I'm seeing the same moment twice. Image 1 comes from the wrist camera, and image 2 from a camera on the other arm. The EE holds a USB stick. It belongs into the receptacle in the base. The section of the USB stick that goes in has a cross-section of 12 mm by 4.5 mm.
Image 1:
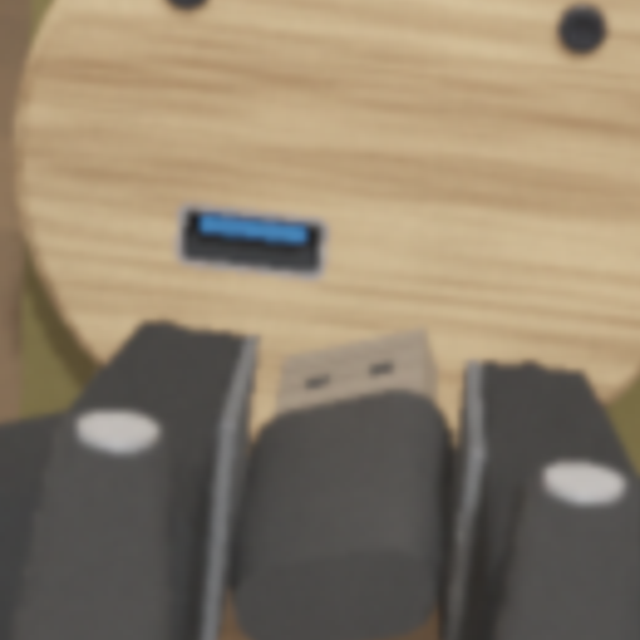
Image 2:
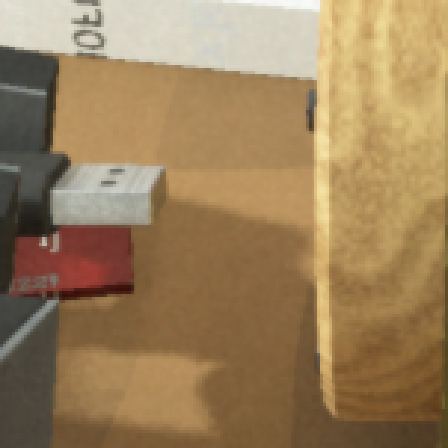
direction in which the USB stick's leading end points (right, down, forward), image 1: [0.04, -0.39, 0.92]
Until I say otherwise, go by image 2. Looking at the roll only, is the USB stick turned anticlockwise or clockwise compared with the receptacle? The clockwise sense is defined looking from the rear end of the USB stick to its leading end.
anticlockwise
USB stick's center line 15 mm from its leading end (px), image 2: [36, 194]
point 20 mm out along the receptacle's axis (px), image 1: [225, 348]
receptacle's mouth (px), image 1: [251, 241]
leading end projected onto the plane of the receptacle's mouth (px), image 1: [373, 248]
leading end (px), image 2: [159, 195]
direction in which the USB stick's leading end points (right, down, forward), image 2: [1.00, 0.01, 0.04]
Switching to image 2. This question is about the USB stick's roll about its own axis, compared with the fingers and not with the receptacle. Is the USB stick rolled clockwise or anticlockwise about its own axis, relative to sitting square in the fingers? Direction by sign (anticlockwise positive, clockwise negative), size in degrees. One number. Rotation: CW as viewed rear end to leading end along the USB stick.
21
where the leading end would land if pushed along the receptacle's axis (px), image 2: [333, 196]
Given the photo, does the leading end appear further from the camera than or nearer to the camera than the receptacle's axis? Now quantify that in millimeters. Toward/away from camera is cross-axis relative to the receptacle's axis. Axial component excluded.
nearer, 9.4 mm
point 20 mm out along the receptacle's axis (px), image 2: [181, 147]
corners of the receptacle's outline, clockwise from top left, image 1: [184, 208], [323, 224], [318, 274], [181, 259]
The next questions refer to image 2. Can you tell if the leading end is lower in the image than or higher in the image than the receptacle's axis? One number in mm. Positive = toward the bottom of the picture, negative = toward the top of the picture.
6.0
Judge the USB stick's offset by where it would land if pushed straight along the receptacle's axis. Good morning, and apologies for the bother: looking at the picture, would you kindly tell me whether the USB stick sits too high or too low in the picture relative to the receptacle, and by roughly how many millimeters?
Too low, by 6.0 mm
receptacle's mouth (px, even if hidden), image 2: [337, 149]
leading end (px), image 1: [360, 364]
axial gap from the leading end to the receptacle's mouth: 21.3 mm
